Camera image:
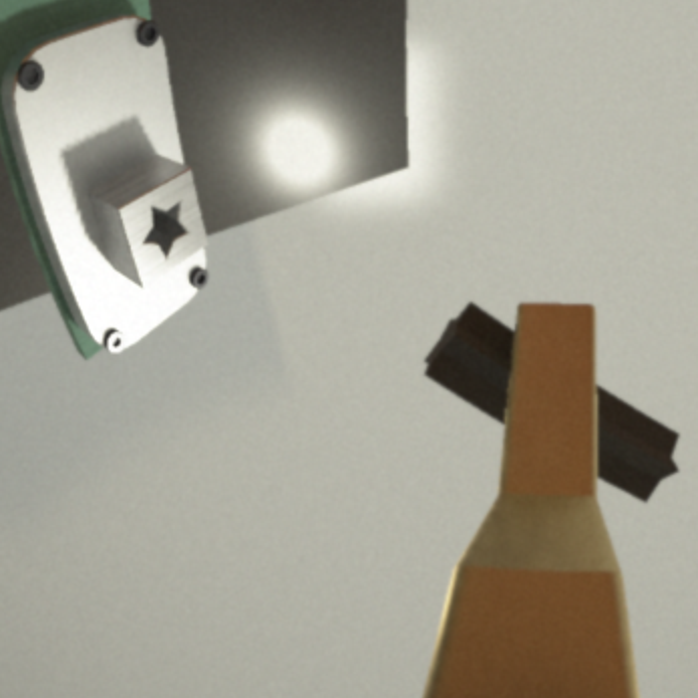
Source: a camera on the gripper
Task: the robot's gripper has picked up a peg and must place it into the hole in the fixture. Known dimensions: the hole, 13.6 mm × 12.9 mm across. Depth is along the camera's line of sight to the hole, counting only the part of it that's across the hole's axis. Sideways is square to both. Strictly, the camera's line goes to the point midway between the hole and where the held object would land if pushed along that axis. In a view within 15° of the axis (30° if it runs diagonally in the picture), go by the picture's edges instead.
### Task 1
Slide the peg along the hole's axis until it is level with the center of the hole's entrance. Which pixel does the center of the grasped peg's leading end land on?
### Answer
[116, 191]
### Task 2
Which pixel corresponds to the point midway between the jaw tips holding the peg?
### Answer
[557, 368]
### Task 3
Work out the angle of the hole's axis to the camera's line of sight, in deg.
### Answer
40 degrees
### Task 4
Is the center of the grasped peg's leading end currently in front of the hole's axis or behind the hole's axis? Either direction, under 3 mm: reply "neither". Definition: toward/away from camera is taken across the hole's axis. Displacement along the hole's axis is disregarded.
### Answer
In front
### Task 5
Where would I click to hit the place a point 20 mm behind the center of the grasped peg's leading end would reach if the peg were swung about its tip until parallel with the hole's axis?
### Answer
[582, 384]
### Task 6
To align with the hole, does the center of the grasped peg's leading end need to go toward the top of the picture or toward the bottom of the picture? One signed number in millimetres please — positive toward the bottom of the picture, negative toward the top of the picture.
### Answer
2.0
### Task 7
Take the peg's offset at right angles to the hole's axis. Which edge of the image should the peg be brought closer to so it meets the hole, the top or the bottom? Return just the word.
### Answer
bottom
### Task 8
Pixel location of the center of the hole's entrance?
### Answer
[166, 228]
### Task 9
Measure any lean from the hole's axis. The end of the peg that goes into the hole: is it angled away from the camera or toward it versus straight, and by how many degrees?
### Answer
Toward the camera, 31°
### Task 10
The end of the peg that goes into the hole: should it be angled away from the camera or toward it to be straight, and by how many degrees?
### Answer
Away from the camera, 31°
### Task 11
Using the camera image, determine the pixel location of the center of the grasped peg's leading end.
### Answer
[444, 338]
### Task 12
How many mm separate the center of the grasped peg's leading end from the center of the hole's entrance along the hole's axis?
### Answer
82.6 mm
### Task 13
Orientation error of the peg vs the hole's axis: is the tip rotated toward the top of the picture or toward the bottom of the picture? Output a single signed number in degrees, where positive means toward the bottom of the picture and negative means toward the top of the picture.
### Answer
-14
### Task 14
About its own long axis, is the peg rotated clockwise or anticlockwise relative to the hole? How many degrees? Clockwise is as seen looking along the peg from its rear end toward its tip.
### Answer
Anticlockwise, 13 degrees
